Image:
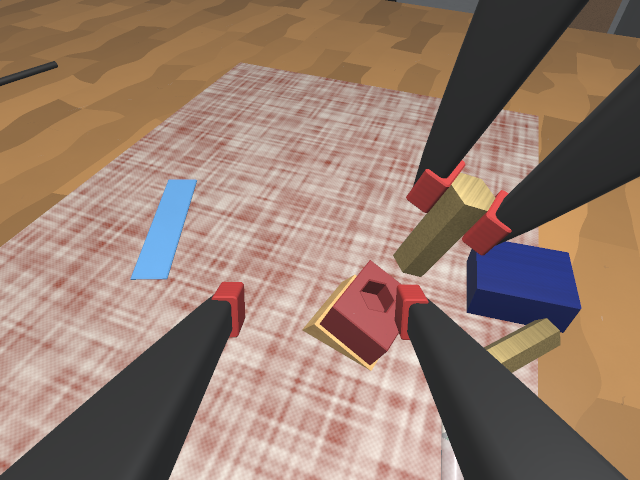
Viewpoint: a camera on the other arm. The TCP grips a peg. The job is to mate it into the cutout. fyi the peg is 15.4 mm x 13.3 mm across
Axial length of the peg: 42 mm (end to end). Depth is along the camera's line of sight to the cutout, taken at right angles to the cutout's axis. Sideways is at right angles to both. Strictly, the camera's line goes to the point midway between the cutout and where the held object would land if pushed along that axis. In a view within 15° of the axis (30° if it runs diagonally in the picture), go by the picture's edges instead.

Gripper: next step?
Move the peg 2.9 mm farther from the camera. Then push it straight in.

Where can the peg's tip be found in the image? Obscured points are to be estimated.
x=411, y=260

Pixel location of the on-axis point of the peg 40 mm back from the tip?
x=470, y=194

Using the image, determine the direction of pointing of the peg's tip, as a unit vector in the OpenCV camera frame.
[-0.30, 0.55, 0.78]

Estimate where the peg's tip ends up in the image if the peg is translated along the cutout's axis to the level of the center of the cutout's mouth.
x=375, y=300
